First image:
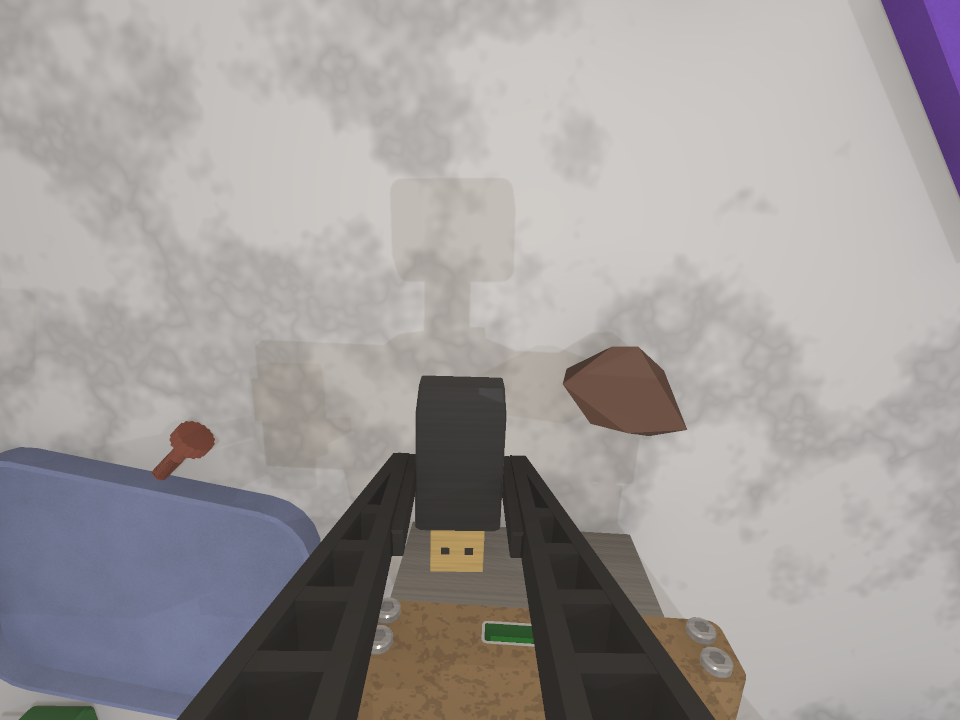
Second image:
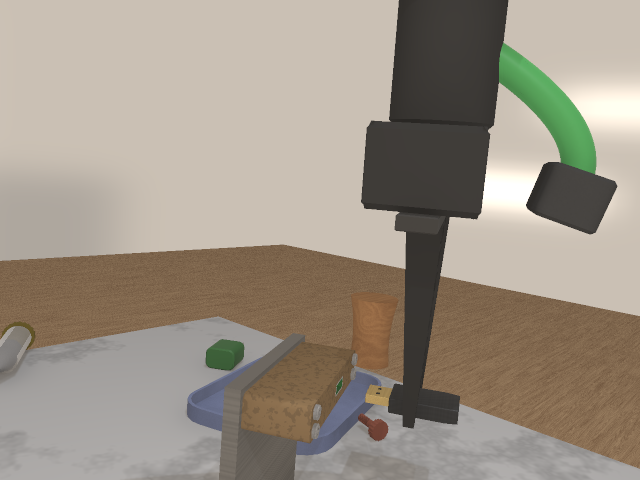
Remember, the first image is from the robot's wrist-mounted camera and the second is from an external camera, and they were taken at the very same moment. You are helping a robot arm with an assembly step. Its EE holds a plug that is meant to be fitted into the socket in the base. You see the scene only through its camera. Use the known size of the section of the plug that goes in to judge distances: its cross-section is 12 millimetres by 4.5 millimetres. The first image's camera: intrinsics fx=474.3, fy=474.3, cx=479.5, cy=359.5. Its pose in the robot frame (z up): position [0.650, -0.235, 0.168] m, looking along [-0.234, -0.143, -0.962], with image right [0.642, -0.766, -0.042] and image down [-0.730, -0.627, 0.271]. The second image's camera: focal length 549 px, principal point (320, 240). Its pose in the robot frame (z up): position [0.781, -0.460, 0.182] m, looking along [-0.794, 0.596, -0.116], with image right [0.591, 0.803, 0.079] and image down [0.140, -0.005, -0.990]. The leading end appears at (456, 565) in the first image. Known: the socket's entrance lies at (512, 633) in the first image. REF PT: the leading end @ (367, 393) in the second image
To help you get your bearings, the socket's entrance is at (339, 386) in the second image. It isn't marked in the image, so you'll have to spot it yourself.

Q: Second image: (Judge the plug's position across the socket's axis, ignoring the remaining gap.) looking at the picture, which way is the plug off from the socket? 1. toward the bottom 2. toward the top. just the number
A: 1
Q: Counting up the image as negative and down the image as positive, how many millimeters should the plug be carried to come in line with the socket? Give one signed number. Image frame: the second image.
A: -0.9 mm
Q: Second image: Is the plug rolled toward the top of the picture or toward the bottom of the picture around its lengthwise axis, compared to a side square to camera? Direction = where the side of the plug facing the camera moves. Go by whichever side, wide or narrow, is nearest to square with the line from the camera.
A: down
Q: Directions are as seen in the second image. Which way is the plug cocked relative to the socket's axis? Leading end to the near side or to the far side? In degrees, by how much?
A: 0°
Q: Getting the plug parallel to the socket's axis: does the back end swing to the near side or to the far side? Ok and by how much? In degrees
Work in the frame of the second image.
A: 0°
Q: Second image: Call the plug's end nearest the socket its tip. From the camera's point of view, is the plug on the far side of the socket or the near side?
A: The far side
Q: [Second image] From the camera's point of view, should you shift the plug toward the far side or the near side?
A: The near side
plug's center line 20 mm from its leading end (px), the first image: (458, 489)
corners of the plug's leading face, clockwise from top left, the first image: (431, 558), (482, 559), (482, 573), (429, 572)
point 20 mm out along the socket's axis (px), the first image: (517, 558)
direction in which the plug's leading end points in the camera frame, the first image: [-0.04, 0.96, 0.27]
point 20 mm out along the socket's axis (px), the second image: (379, 393)
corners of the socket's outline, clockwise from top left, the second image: (342, 377), (341, 386), (335, 395), (336, 385)
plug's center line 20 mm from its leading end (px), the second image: (407, 400)
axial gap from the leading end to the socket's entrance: 12.0 mm
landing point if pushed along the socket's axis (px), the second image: (344, 388)
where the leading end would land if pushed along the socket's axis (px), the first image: (455, 608)
